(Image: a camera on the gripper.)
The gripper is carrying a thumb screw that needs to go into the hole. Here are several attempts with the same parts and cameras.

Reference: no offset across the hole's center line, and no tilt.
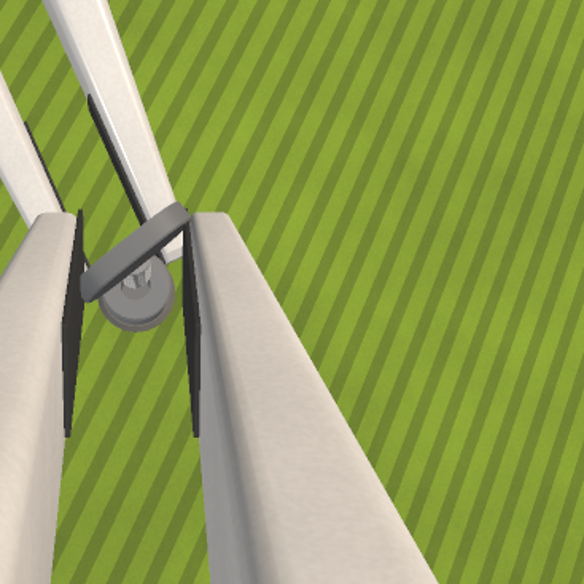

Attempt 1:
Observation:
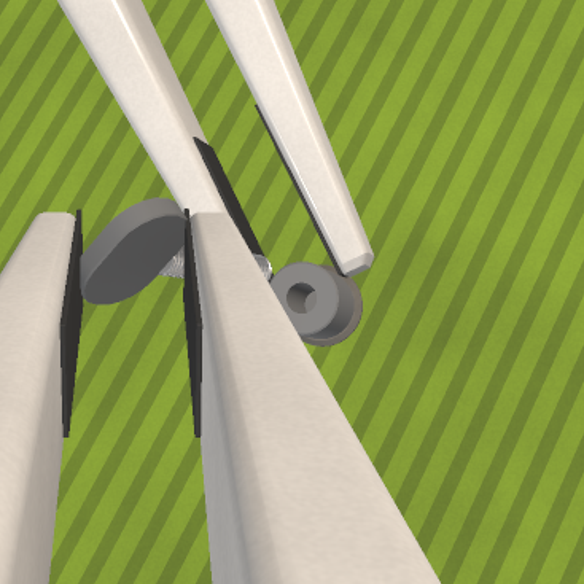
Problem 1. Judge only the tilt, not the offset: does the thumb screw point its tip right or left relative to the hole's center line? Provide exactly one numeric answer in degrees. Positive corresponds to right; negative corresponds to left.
22
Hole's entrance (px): (301, 298)
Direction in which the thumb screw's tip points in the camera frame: [0.66, 0.15, 0.74]

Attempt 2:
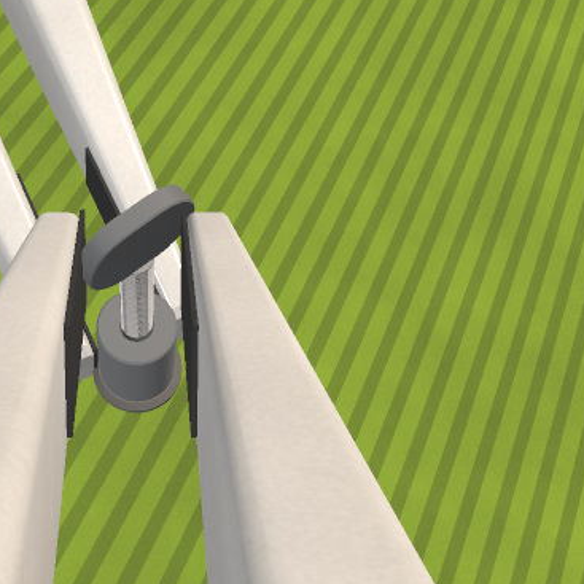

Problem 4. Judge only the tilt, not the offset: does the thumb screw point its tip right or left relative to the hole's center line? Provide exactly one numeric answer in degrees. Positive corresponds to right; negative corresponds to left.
0
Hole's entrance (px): (136, 325)
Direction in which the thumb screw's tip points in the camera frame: [0.00, 0.51, 0.86]

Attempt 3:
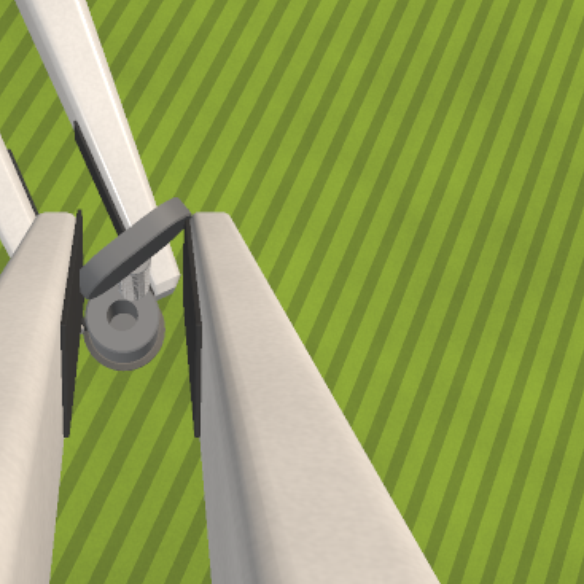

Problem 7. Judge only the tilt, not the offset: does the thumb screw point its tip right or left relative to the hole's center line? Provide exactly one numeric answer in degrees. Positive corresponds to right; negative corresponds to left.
-1
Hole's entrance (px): (122, 315)
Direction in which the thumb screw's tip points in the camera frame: [-0.01, 0.27, 0.96]

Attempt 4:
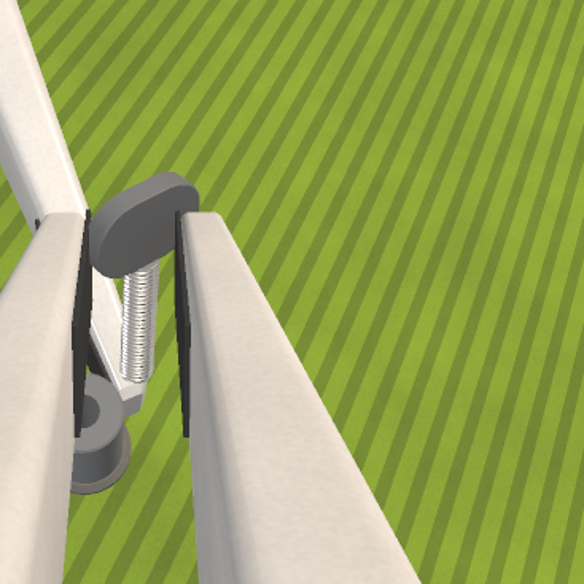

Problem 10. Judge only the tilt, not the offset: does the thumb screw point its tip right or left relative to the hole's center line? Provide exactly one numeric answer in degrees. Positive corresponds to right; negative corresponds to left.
-2
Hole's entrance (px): (82, 411)
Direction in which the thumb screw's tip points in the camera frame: [-0.03, 0.78, 0.62]

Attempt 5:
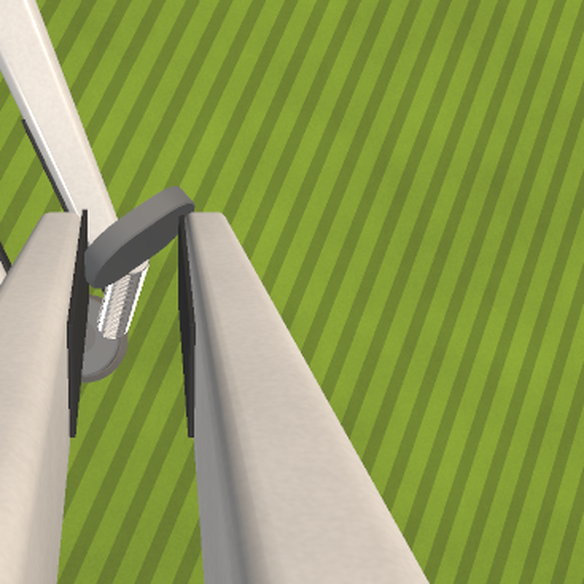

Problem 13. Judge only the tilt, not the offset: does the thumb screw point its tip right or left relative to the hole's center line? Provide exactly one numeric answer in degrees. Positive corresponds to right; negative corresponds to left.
-8
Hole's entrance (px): (78, 336)
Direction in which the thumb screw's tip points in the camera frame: [-0.13, 0.52, 0.85]
